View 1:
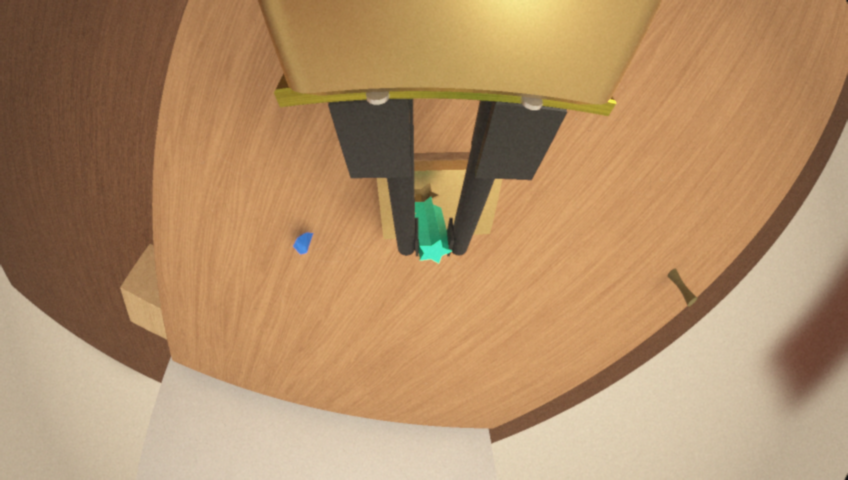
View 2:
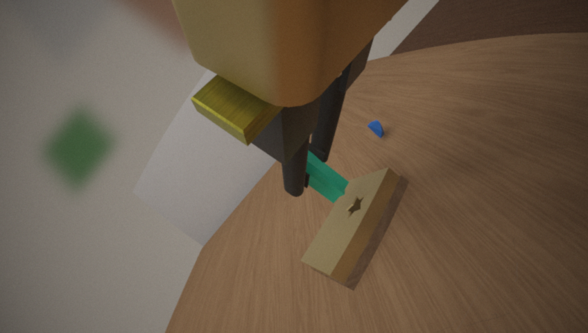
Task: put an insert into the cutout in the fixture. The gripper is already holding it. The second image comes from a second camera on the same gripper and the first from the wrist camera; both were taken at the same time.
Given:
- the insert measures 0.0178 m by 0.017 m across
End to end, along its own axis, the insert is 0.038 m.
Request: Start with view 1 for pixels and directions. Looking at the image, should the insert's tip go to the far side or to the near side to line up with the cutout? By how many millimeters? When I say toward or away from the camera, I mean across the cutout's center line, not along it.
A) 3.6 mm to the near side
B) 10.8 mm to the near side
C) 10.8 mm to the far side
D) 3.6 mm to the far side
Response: D
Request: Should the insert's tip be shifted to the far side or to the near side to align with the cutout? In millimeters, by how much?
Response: Far side, 3.6 mm
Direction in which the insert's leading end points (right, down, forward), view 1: [-0.09, -0.68, 0.73]
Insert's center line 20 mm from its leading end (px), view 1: (430, 230)
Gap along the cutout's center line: 16.3 mm
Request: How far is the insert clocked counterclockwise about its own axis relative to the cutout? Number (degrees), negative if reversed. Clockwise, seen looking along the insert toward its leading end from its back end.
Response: 0.0
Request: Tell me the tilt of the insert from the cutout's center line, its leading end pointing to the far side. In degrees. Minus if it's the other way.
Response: 3.5
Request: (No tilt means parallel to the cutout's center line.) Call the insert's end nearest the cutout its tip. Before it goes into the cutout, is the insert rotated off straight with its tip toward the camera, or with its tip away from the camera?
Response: It's rotated with its tip away from the camera.
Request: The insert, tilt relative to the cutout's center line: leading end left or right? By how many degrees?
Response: Left, 1.5°
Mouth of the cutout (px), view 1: (424, 196)
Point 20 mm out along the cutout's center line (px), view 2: (333, 189)
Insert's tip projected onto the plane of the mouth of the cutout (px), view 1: (423, 192)
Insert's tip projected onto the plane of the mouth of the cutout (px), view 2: (357, 205)
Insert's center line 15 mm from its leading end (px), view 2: (323, 179)
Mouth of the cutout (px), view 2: (355, 205)
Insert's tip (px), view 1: (426, 208)
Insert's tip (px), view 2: (340, 192)
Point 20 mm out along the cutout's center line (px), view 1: (426, 216)
